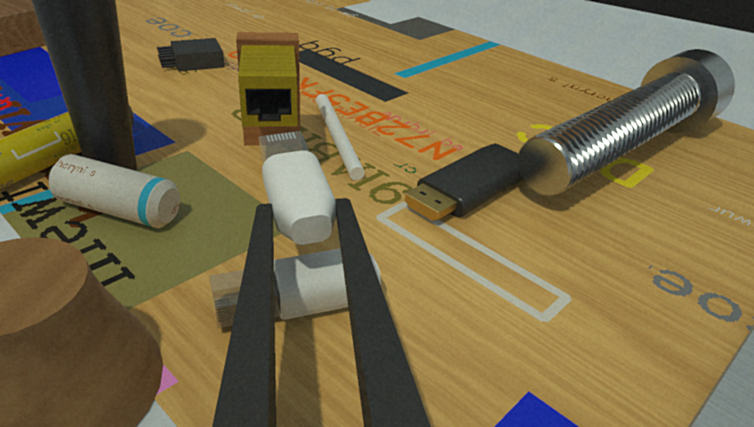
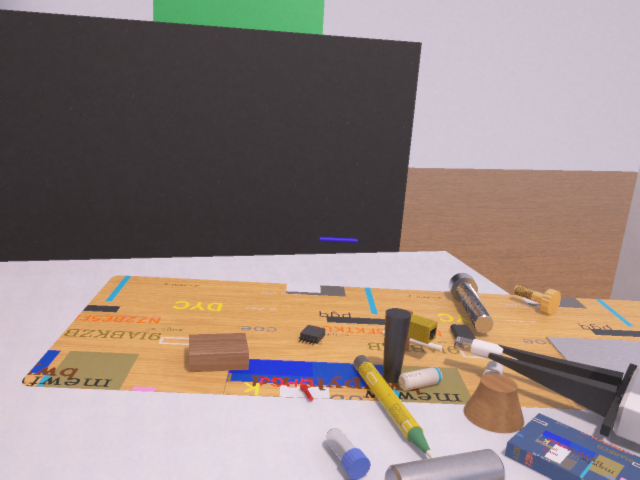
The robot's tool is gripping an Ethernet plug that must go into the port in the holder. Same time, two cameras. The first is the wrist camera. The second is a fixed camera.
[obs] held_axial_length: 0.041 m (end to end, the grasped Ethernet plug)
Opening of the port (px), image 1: (268, 102)
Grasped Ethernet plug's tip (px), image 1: (280, 143)
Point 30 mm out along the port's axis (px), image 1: (268, 150)
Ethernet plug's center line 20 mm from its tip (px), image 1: (294, 181)
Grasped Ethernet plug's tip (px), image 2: (455, 341)
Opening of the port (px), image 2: (432, 333)
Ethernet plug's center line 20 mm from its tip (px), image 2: (477, 347)
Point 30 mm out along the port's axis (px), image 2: (463, 343)
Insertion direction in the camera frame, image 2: [-0.81, -0.22, 0.54]
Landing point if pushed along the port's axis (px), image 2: (433, 334)
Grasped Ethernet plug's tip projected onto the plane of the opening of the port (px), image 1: (279, 110)

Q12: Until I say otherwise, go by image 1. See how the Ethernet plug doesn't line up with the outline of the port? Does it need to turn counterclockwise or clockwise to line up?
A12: clockwise

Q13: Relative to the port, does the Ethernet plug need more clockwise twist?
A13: Yes.

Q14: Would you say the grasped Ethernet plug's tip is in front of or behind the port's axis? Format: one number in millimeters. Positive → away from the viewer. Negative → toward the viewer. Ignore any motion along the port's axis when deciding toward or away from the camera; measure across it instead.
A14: 2.8

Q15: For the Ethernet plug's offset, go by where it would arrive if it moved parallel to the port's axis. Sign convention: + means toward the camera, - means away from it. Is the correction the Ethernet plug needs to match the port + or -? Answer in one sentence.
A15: The correction is +.

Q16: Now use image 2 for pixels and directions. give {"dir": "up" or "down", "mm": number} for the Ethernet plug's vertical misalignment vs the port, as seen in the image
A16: {"dir": "down", "mm": 1.1}

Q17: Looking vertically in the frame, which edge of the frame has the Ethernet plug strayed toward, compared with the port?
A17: The bottom edge
